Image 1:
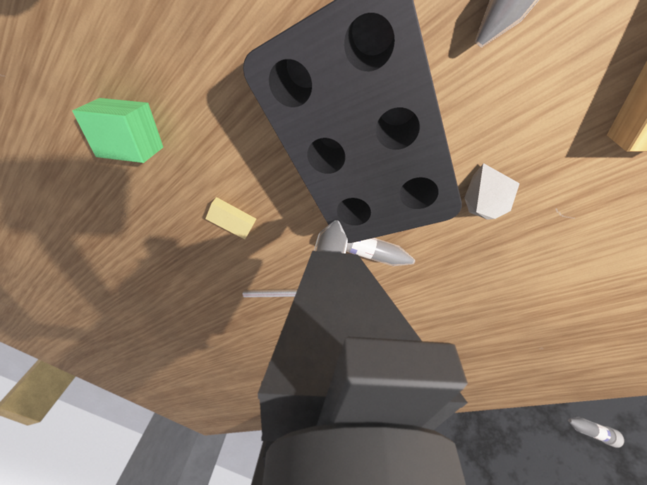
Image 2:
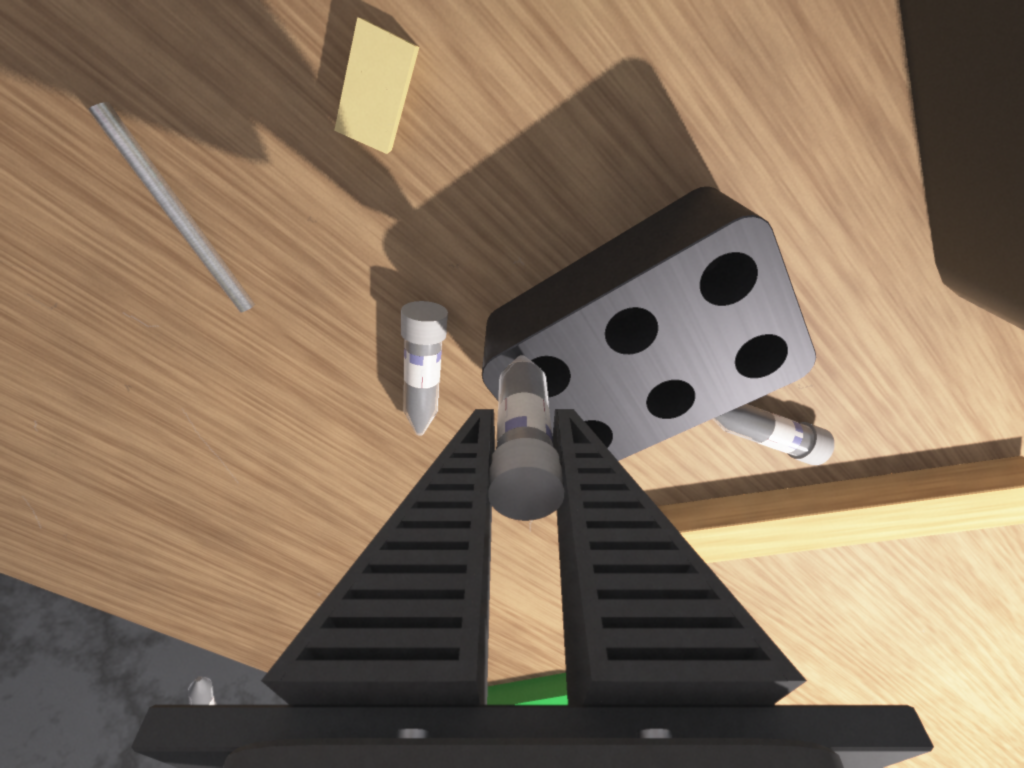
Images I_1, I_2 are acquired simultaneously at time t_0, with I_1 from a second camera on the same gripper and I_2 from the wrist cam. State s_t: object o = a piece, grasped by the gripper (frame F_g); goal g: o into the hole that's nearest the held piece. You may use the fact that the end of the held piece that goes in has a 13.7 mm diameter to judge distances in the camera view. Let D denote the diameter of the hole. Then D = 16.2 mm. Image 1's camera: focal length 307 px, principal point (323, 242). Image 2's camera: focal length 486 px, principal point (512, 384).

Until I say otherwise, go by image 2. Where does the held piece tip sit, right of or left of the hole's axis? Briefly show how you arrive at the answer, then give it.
Tip at (521, 360), hole at (545, 377)
Gap along the axis ≈ 1.0 mm
Pushed straight in, it lands at (521, 358)
Its miss has a component of 22.5 px left
Scale that way ≈ 3.15 px/mm
Offset = 22.5 / 3.15 = 7.1 mm
Answer: Left

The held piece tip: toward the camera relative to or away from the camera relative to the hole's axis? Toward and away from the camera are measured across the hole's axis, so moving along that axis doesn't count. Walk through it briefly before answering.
Image 2: tip at (521, 360), hole at (545, 377)
Image 1: tip at (336, 223), hole at (353, 212)
Let g be the gap along the axis, d the offset away from image 2's camera, and s the offset to the right in image 2
s ≈ -7.2 mm
In image 2 it looks -6.1 mm out along the axis: 0.54 g + 0.84 d + 0.04 s = -6.1
In image 1 it looks -7.4 mm across the axis (right is positive): 1.0 d - 0.04 s = -7.4
Solving: g = 1.2 mm, d = -7.7 mm
Answer: Toward
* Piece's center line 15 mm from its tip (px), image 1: (331, 243)
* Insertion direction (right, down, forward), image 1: [0.17, -0.66, 0.73]
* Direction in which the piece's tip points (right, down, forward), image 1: [0.17, -0.66, 0.73]
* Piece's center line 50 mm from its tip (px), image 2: (525, 473)
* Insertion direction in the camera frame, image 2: [0.00, -0.55, 0.83]
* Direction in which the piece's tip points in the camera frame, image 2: [0.00, -0.55, 0.83]
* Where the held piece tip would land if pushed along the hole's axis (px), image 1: (336, 221)

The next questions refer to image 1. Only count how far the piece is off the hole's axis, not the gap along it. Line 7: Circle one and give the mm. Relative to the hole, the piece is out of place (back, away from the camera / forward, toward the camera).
Back, away from the camera, 7.7 mm

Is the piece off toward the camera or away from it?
away
